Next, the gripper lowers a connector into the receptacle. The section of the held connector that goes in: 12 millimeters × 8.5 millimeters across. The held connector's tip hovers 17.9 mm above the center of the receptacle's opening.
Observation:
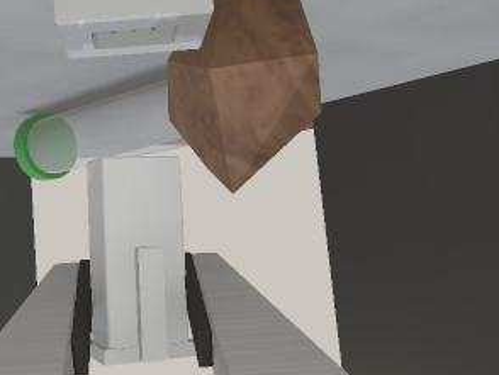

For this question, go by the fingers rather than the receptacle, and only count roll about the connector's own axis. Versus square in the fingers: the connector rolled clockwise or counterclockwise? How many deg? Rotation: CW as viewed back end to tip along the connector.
Clockwise, 20°

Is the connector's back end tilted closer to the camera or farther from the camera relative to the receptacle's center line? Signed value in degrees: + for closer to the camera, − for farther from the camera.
-1

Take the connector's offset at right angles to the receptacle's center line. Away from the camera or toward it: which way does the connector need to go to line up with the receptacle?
toward

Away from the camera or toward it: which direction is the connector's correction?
Toward the camera.

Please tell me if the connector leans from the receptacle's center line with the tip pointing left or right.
Right

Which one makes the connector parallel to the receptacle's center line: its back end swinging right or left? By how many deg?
Right, 2°

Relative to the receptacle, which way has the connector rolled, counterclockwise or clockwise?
Clockwise

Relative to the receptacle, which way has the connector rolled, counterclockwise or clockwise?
Clockwise

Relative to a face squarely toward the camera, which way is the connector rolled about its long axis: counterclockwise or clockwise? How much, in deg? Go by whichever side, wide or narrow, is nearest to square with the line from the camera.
Clockwise, 20°

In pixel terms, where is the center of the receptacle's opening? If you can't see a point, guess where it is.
[134, 38]

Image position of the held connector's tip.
[132, 159]

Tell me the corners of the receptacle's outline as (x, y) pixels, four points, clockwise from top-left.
[91, 32], [178, 25], [174, 43], [94, 49]

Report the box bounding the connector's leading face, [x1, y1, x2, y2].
[85, 155, 181, 162]

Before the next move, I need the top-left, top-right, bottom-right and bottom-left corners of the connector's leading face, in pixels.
[85, 162], [102, 156], [181, 155], [159, 161]

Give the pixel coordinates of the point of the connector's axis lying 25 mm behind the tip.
[139, 334]

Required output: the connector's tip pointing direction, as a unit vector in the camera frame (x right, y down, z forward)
[-0.04, -0.99, 0.13]

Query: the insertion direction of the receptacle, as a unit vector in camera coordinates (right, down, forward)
[-0.07, -0.99, 0.14]

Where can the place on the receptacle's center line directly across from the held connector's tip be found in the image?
[144, 157]

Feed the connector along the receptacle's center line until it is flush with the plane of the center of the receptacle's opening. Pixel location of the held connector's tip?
[123, 41]

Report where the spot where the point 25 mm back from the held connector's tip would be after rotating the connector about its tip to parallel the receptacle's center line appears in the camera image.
[146, 334]
